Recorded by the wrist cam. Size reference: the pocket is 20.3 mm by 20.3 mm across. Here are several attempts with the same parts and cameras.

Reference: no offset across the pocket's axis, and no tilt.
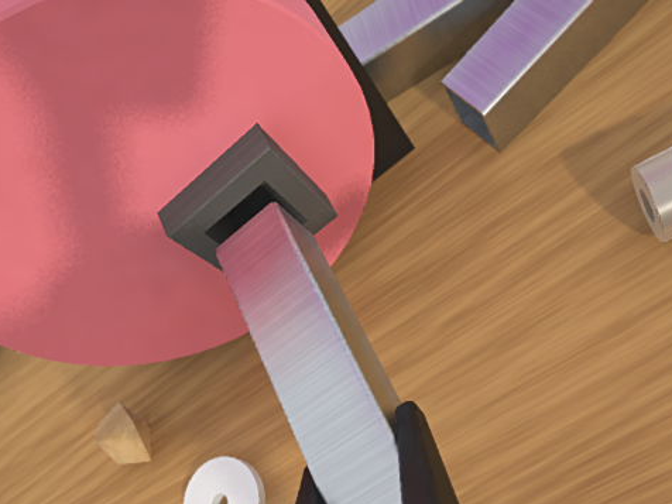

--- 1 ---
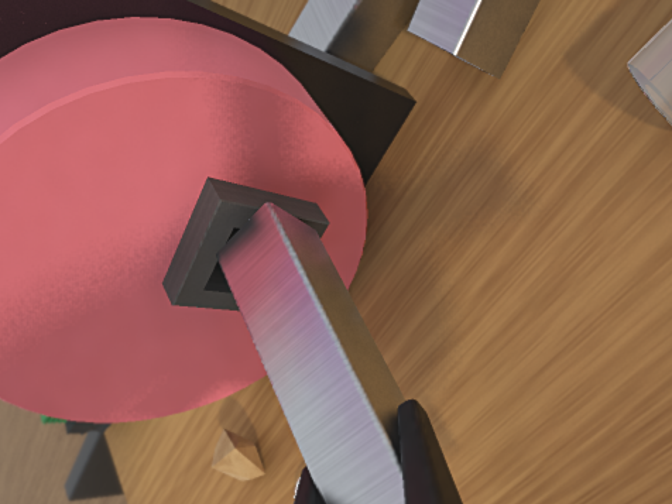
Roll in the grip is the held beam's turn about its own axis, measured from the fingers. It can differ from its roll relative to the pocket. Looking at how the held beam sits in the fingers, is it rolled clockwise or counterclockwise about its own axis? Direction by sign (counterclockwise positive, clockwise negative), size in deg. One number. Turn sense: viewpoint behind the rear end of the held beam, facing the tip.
8
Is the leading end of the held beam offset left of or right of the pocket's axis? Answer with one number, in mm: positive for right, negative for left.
6
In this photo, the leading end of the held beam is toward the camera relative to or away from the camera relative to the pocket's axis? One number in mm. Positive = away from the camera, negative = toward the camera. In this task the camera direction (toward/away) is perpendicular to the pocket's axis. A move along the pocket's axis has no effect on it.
-5
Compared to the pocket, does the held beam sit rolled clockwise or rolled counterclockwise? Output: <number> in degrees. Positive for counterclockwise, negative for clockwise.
-17

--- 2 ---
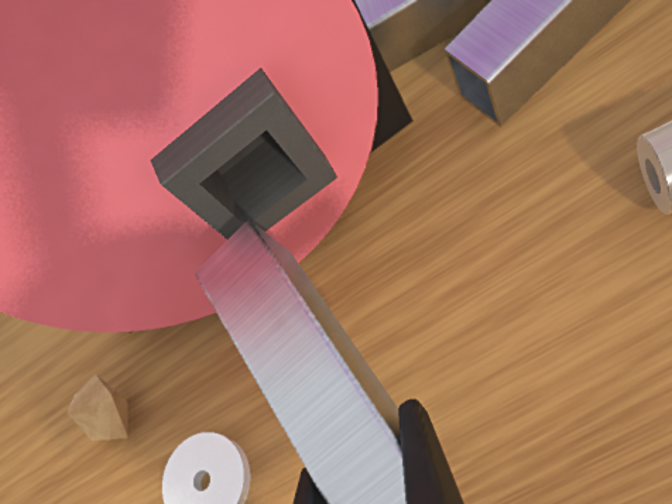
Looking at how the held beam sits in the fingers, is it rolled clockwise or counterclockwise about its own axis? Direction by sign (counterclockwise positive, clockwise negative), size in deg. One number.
0
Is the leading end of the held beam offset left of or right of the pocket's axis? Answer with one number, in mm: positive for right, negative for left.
-11
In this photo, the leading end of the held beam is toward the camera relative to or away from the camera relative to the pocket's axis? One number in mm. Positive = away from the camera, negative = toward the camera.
12
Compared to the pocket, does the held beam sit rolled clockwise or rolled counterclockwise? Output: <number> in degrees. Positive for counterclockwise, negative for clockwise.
4

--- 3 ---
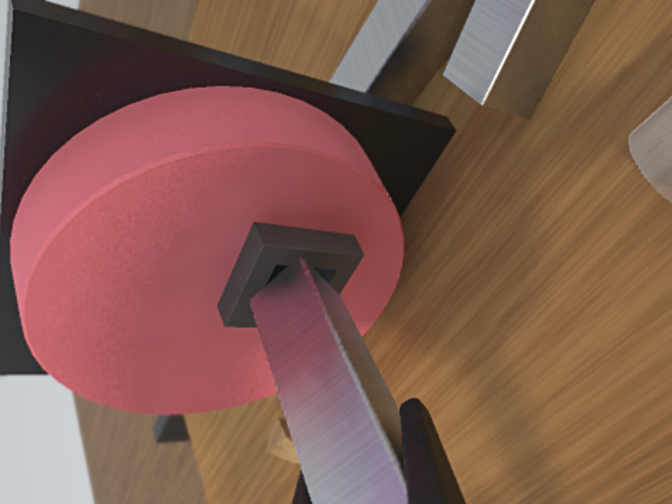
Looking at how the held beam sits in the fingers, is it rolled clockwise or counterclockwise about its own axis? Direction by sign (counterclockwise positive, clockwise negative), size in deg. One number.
1
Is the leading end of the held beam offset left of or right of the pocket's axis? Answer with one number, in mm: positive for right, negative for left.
0
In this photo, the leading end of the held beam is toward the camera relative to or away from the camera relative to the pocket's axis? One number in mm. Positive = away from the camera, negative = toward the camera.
-5
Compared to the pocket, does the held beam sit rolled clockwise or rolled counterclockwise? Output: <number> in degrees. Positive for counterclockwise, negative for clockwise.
-31

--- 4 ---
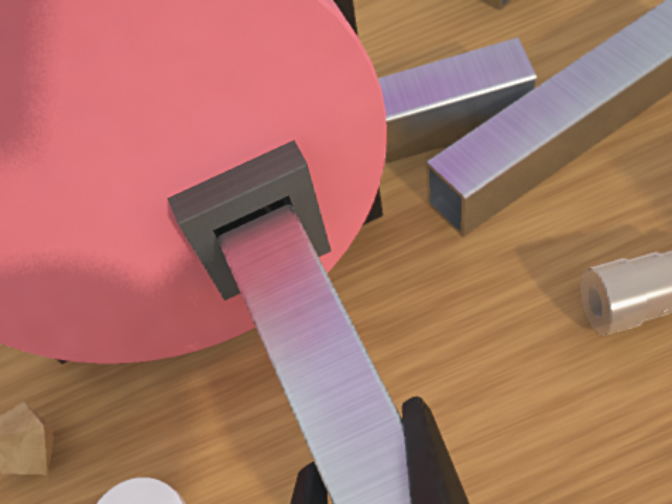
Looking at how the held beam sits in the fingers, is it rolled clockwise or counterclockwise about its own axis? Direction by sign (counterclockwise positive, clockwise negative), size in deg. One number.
-21
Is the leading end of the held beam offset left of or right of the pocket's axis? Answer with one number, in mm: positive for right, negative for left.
0
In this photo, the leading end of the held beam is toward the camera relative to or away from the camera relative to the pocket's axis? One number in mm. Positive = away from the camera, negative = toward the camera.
0
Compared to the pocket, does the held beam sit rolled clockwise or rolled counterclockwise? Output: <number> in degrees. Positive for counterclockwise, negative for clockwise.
0

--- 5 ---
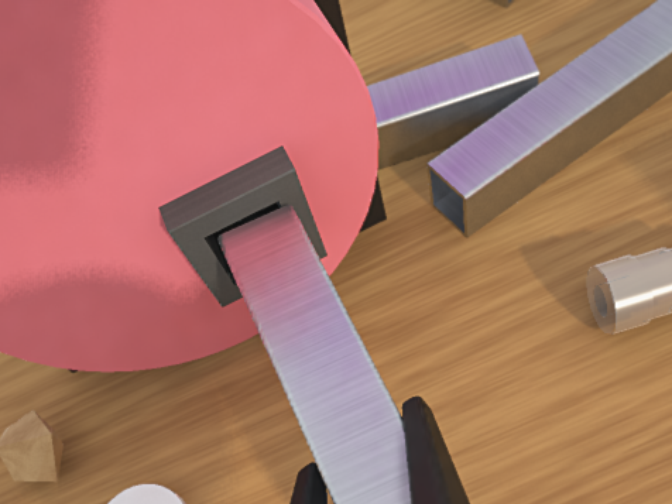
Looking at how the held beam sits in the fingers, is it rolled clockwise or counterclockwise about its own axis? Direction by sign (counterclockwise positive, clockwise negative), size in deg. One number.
-22
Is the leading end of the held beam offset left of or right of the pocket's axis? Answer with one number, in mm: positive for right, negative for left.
2
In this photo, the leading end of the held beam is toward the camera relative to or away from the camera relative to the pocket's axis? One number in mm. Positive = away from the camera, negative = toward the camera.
-1
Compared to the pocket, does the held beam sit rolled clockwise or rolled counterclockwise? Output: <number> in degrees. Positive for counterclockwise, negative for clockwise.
-4

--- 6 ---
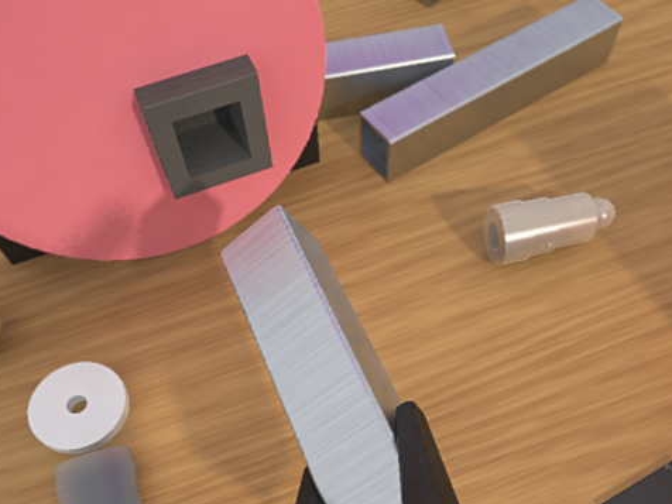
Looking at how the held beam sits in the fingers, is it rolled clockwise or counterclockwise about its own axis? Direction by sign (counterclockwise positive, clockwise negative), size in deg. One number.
0
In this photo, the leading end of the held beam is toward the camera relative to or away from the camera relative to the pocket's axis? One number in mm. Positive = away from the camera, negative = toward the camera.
-5
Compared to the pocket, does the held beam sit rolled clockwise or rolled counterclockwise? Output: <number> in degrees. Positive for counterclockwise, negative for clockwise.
29

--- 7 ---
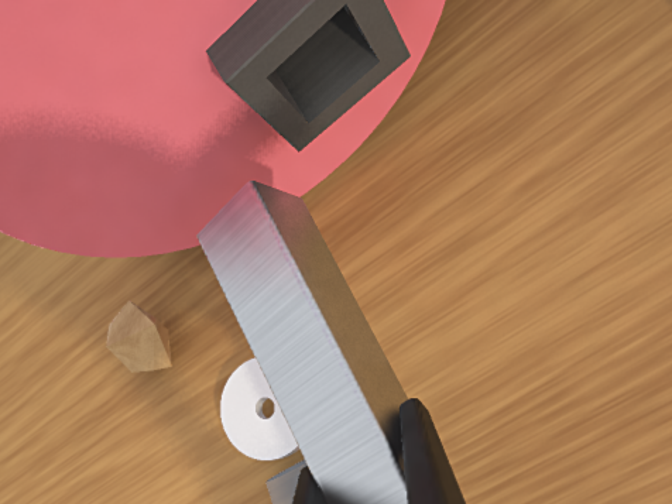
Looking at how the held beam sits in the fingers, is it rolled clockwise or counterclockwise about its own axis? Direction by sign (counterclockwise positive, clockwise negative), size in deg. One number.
12
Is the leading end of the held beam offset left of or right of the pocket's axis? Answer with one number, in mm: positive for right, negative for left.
-31
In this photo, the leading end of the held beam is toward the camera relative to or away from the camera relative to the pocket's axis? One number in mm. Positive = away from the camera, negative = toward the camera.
13
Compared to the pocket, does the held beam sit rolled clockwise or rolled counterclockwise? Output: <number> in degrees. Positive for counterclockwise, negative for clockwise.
12
